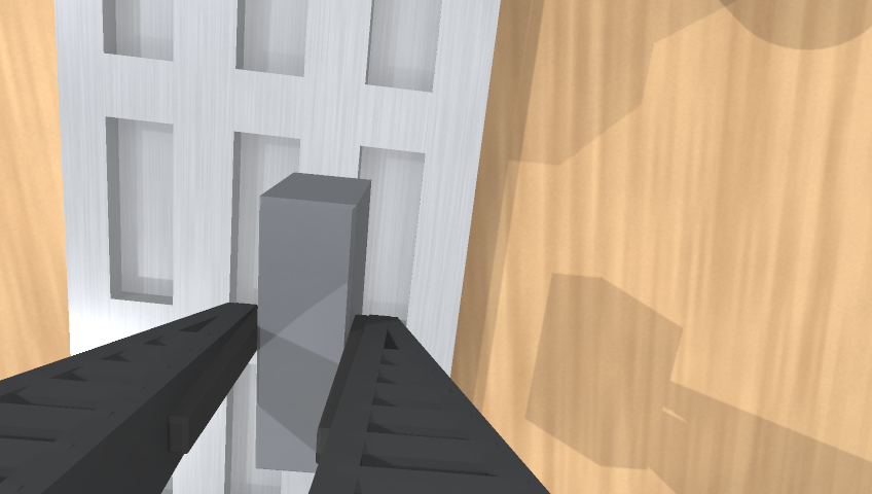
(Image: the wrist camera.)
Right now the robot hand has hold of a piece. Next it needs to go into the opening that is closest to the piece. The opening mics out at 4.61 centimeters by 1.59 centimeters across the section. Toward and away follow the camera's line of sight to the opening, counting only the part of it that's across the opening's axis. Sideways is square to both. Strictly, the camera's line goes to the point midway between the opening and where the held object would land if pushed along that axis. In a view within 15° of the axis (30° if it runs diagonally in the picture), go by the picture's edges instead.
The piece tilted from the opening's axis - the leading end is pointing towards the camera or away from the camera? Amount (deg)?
1° towards

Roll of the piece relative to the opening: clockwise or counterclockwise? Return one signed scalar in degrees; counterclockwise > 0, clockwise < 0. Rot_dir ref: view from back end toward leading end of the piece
1

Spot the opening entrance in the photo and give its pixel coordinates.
x=384, y=241

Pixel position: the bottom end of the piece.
x=327, y=294

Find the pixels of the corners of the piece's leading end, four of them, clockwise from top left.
x=297, y=175, x=368, y=182, x=353, y=399, x=290, y=394

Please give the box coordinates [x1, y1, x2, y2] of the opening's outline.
[345, 145, 425, 329]

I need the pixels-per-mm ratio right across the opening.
4.0

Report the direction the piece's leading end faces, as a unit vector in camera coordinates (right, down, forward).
[-0.01, -0.28, 0.96]

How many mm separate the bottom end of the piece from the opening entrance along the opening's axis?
Unclear when looking along the axis: about 36 to 52 mm. A look from the side would settle it.

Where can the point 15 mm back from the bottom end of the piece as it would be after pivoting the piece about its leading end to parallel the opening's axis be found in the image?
x=311, y=325

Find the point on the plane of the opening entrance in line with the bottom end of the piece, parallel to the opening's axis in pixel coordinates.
x=355, y=238
